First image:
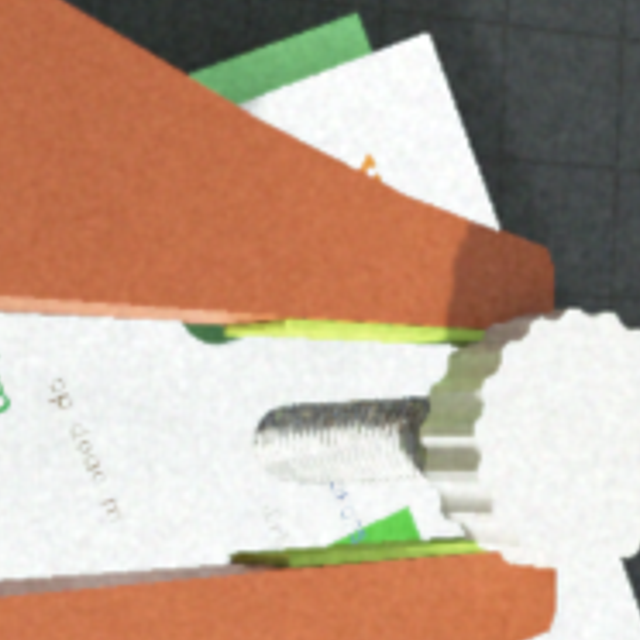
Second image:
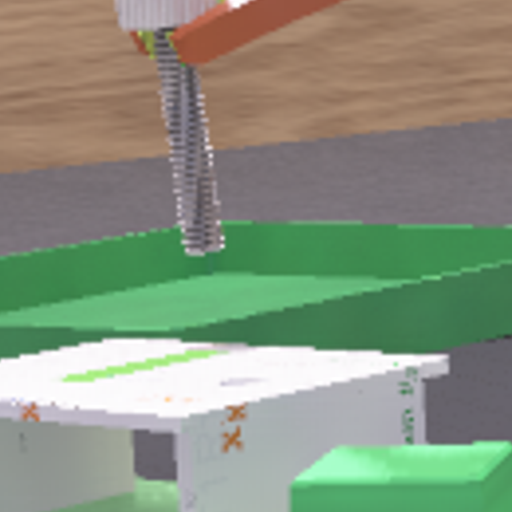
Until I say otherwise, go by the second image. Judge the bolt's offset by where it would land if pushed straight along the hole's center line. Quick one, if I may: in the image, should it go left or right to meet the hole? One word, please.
right
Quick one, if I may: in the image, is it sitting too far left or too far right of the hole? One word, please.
left
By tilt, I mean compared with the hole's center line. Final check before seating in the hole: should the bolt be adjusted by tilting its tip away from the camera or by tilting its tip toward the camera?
It should be adjusted by tilting its tip 6° toward the camera.
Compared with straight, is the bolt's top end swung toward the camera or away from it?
The top end is swung toward the camera.
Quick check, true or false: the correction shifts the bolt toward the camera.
True
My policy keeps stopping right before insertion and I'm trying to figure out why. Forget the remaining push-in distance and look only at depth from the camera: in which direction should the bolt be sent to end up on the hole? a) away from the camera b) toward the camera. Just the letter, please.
b
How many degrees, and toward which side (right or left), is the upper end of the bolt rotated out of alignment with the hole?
5° to the left
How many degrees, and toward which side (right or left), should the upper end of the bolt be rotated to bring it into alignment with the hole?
5° to the right
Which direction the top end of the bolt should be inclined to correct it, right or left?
It should be inclined to the right.
